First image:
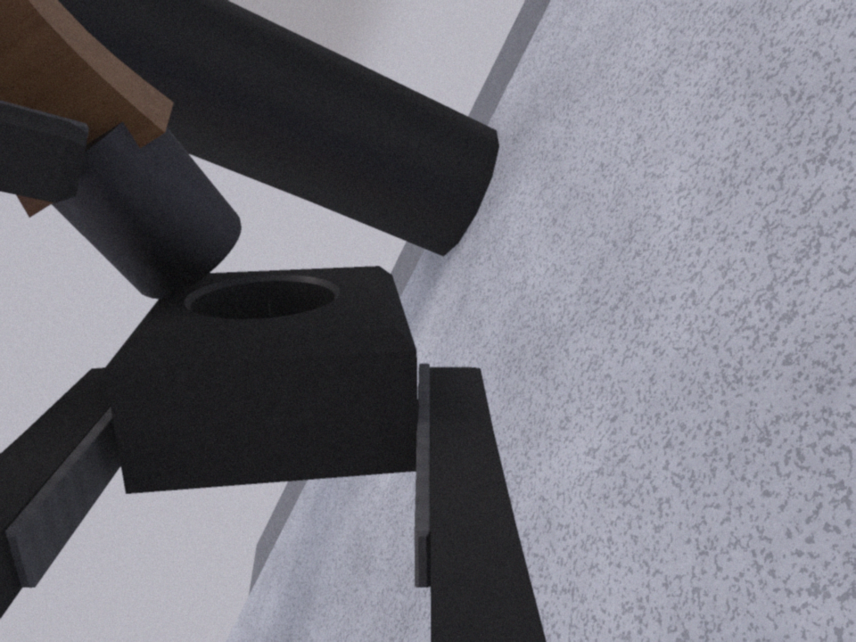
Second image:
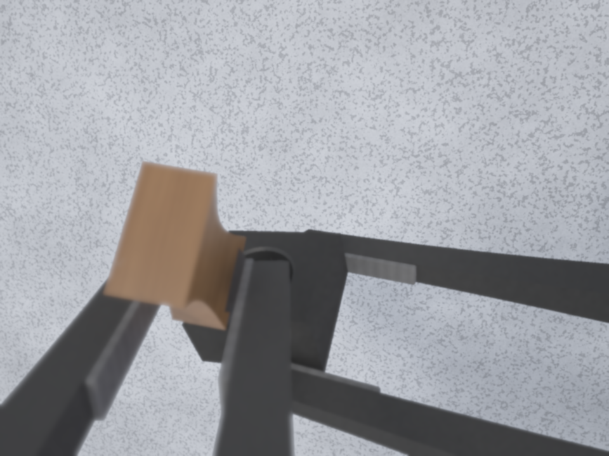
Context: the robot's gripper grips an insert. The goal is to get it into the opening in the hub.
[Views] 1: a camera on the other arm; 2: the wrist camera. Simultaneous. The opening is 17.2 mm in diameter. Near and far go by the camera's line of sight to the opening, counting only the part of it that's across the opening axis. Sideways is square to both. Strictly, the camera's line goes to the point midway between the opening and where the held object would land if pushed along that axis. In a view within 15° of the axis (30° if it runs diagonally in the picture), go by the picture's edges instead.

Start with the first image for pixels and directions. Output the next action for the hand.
Tilt the insert's rear end 32° right and 13° farther from the camera, pivoting on its tip. Move the insert 7.8 mm right and 5.0 mm closer to the camera. Then guide it straight in.
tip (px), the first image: (193, 257)
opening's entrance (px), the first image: (263, 294)
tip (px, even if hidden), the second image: (223, 290)
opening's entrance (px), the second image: (256, 274)
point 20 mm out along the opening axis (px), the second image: (231, 208)
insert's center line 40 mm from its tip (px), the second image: (176, 245)
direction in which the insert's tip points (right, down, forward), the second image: [0.01, 0.28, 0.96]
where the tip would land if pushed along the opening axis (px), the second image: (228, 302)
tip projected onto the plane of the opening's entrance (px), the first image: (197, 289)
